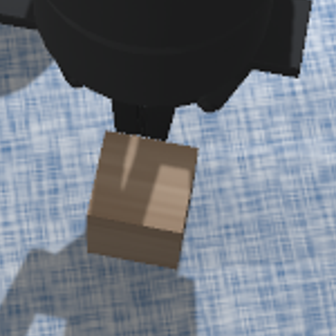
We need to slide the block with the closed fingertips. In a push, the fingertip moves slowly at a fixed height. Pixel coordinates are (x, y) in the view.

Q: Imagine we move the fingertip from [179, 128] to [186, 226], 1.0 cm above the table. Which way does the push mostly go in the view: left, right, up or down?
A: down

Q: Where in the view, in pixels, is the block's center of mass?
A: [141, 201]

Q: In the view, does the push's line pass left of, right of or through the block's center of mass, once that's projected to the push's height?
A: Right of it

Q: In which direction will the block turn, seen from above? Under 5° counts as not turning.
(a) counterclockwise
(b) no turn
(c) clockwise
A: c
